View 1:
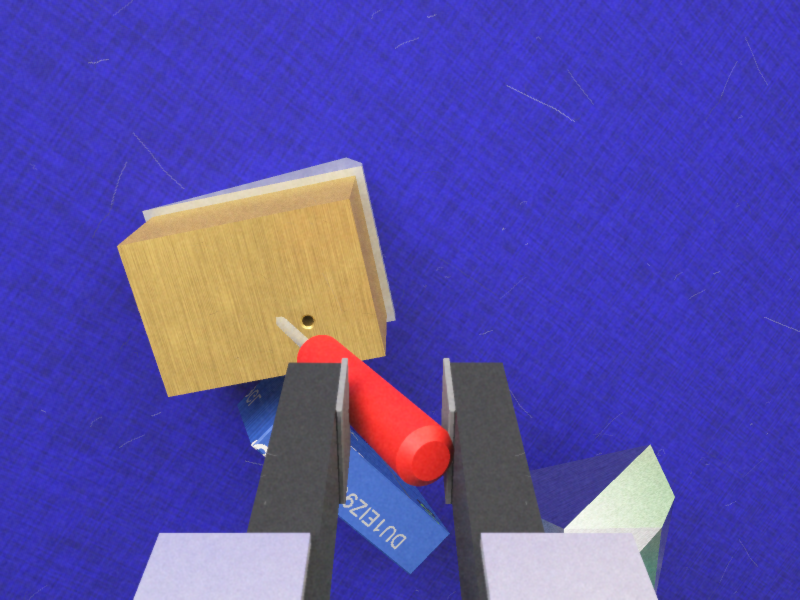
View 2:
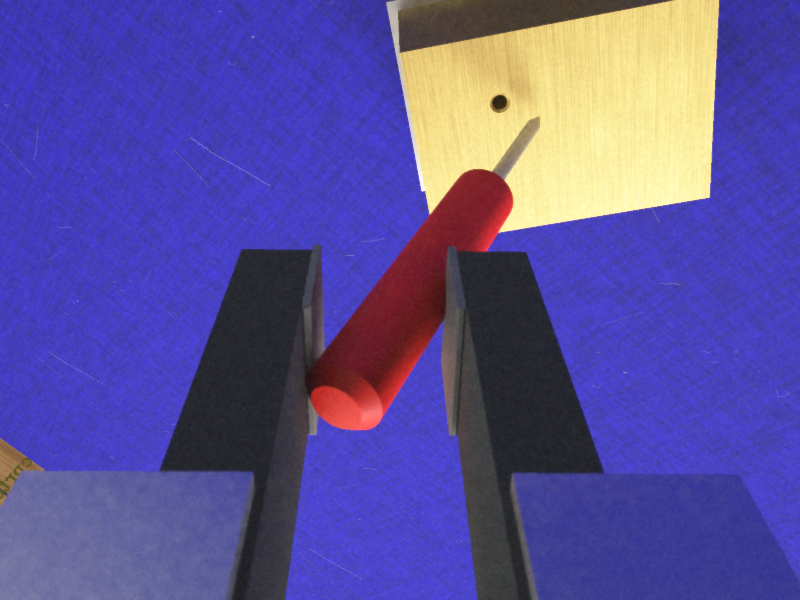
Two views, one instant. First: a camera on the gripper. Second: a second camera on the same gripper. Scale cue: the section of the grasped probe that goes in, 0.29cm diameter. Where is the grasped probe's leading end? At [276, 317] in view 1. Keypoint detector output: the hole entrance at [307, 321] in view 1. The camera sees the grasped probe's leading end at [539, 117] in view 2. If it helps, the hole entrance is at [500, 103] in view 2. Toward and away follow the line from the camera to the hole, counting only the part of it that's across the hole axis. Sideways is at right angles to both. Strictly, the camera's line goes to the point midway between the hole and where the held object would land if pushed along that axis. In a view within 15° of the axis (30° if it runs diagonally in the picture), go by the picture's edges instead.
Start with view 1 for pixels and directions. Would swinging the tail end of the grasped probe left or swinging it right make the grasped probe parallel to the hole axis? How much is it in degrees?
left, 22°
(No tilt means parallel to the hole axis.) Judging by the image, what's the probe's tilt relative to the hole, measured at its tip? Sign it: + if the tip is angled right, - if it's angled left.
-22°
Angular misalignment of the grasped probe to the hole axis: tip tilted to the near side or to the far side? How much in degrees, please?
far side, 13°
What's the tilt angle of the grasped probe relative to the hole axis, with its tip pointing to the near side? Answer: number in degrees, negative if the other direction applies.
-13
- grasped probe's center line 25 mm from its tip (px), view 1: [305, 344]
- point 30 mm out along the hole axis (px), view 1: [294, 367]
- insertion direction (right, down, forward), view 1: [0.00, -0.34, 0.94]
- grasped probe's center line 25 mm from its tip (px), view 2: [501, 170]
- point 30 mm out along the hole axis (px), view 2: [519, 163]
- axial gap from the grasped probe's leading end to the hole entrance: 2.2 mm
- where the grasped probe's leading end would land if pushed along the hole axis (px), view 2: [537, 113]
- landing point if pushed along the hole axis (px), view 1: [277, 314]
